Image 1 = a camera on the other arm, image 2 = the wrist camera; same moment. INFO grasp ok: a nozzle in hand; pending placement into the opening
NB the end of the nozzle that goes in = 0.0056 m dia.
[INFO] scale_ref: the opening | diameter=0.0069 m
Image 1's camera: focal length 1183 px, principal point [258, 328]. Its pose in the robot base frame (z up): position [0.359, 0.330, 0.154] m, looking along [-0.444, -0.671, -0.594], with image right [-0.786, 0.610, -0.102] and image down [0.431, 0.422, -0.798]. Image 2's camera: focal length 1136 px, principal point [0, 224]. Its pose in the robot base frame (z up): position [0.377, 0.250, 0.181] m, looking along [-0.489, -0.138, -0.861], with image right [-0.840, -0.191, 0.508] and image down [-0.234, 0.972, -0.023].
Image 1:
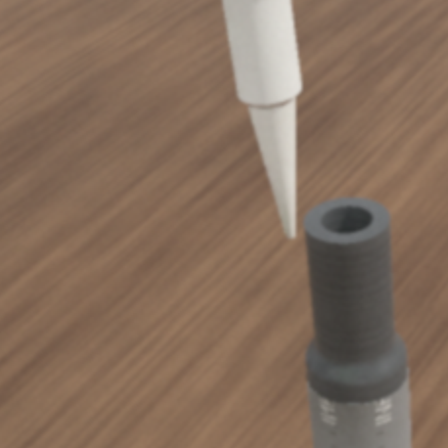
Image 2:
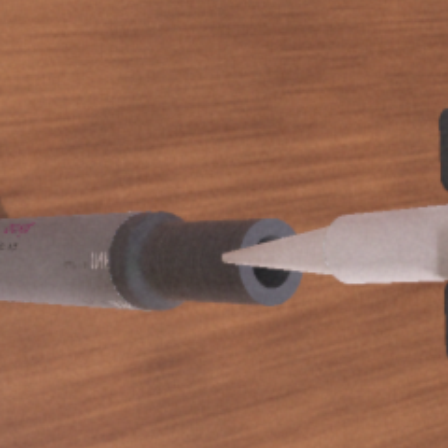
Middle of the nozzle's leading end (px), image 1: [290, 235]
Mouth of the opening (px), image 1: [346, 219]
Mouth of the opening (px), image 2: [271, 261]
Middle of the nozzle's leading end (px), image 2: [225, 257]
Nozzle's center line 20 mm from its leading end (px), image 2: [353, 249]
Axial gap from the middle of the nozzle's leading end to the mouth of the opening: 3 mm
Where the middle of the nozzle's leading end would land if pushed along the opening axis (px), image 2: [207, 257]
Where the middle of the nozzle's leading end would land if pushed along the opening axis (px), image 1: [293, 257]

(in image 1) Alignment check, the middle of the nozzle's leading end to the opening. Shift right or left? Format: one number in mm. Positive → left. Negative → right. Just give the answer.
-7

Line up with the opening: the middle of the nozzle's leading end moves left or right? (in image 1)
Right

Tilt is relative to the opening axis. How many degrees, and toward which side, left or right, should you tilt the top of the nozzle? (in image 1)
2 degrees, right

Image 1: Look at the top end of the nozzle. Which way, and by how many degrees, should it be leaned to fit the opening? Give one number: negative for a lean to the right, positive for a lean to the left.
-2°

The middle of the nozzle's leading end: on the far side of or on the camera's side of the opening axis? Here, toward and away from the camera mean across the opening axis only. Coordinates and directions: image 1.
Camera's side

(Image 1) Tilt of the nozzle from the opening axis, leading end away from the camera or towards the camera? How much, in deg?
2 degrees towards

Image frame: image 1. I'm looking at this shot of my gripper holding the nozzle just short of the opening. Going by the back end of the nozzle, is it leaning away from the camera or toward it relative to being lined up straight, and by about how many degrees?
Away from the camera, 2°
